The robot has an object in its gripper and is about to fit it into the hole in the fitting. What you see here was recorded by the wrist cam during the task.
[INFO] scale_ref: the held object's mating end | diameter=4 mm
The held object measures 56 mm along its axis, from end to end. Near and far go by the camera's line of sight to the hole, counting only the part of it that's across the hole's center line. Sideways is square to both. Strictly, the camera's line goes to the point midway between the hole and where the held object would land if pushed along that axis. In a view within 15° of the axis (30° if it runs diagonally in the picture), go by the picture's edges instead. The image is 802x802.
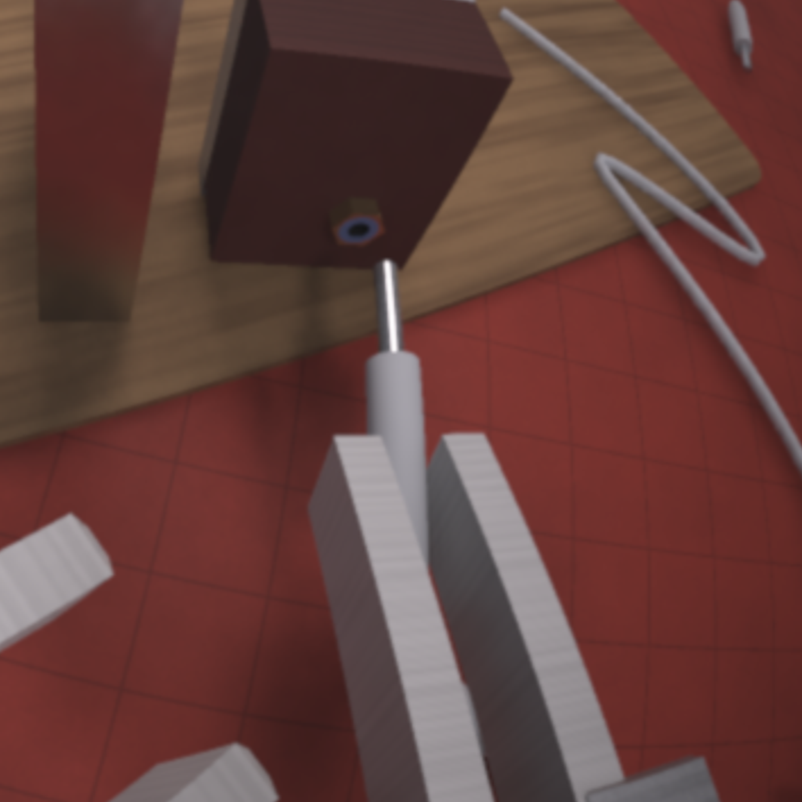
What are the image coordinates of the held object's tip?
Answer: [384, 265]
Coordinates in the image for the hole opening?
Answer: [358, 230]
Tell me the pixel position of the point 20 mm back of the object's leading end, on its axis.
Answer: [393, 376]
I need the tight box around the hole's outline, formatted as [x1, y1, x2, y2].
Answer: [347, 223, 370, 237]
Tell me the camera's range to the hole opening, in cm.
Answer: 14.4 cm
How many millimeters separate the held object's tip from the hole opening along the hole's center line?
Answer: 15 mm
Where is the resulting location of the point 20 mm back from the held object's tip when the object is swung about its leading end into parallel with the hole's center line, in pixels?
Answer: [407, 377]
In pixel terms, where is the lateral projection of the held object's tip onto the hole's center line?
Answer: [372, 298]
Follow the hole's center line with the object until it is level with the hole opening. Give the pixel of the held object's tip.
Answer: [368, 195]
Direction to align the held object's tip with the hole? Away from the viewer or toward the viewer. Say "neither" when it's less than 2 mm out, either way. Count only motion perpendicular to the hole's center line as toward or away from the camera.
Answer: away
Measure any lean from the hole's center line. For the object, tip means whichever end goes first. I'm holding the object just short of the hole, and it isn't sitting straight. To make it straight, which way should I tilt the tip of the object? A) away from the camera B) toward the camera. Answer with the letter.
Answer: B
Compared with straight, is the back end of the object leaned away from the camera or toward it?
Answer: Toward the camera
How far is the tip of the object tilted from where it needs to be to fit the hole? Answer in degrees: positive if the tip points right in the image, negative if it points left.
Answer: +5.9°
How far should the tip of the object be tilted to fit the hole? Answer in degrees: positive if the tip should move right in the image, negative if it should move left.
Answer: -5.9°
